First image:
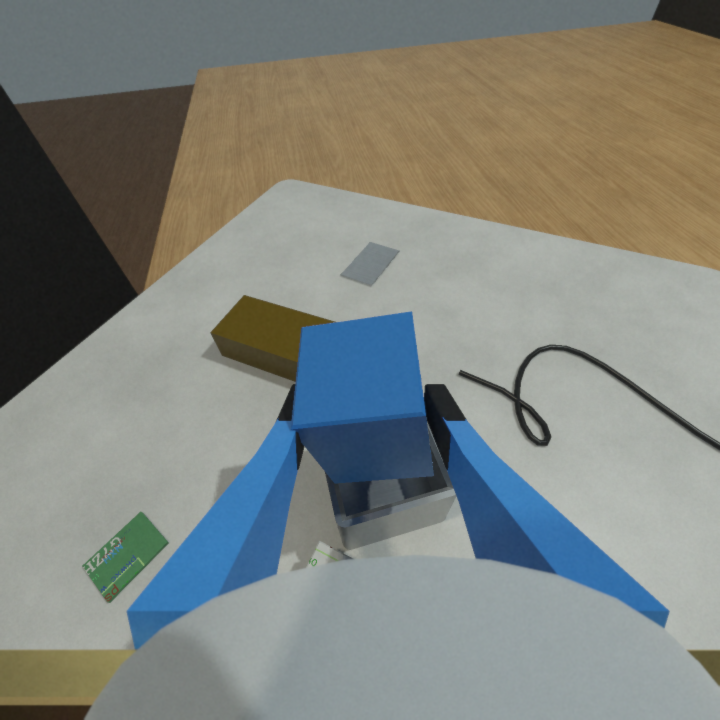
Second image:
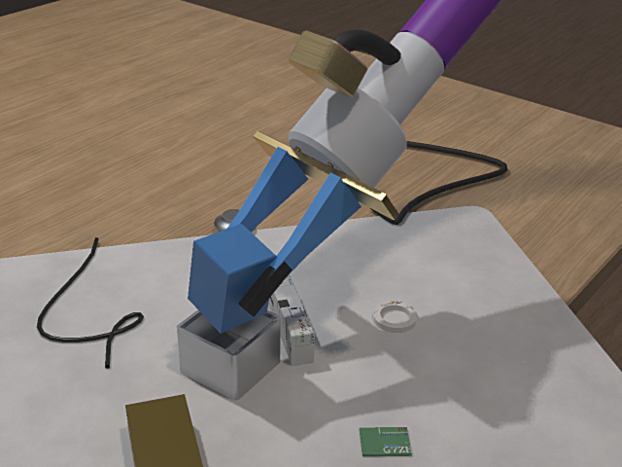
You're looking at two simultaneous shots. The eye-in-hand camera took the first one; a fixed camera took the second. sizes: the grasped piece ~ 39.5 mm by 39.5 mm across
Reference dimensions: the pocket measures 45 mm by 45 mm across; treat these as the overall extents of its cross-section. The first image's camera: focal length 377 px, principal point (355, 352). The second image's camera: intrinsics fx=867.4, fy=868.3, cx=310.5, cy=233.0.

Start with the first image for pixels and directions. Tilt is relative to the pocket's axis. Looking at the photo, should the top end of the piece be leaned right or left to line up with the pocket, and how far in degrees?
Right, 9°
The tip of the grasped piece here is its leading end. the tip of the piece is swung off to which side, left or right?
right
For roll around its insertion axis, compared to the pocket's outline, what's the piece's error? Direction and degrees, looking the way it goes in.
Clockwise 15°
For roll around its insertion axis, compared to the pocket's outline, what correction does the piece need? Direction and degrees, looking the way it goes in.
Counterclockwise 15°
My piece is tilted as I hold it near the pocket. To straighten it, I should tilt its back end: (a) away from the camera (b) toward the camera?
a
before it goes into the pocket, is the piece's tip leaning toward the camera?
no
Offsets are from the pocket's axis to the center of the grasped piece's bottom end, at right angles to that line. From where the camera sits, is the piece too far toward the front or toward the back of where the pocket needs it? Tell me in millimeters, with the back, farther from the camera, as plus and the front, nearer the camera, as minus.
+1.2 mm
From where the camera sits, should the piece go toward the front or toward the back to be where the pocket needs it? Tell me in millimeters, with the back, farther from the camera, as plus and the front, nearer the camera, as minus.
-1.2 mm
